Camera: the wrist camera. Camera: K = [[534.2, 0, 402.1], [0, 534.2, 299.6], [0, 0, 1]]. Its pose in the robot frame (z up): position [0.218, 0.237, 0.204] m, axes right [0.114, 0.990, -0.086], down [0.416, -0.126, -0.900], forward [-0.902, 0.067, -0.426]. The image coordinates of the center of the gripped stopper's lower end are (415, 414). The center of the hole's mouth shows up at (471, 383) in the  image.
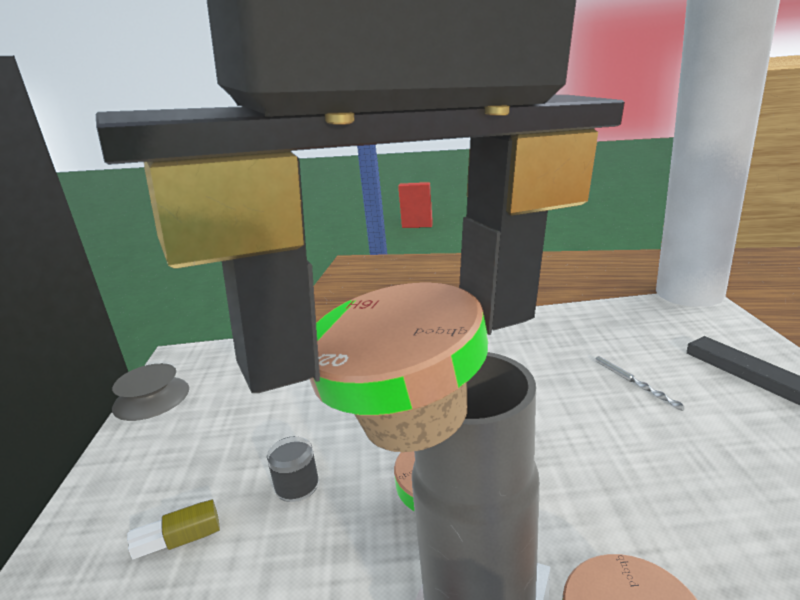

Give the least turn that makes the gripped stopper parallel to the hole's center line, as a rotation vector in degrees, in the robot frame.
[-8, 0, 0]

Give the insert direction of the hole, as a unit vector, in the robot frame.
[0.00, 0.00, -1.00]

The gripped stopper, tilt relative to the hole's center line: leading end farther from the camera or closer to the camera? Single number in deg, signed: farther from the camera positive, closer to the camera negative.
1

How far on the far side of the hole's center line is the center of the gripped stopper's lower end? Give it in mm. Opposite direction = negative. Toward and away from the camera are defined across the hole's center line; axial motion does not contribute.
-16

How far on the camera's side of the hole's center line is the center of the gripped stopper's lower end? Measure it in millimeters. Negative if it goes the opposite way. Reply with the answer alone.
16

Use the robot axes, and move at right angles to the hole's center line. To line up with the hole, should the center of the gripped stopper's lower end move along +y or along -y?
+y

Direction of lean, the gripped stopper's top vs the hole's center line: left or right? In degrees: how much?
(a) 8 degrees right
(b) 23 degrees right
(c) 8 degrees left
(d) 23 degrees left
c

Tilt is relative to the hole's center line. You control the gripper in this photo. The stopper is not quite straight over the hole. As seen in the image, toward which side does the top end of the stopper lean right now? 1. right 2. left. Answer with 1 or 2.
2

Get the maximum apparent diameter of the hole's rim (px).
113

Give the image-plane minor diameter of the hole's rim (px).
64

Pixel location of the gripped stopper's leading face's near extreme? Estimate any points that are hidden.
(414, 451)

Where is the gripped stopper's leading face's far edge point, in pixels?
(415, 384)

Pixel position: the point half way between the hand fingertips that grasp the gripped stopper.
(396, 343)

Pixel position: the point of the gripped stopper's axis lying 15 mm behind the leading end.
(402, 369)

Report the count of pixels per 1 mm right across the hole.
3.4

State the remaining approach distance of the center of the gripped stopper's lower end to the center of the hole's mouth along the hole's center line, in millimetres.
2 mm

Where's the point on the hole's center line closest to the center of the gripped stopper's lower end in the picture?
(470, 377)

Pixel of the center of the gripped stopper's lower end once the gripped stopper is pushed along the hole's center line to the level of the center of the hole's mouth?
(415, 421)

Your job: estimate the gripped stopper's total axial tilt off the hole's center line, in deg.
8
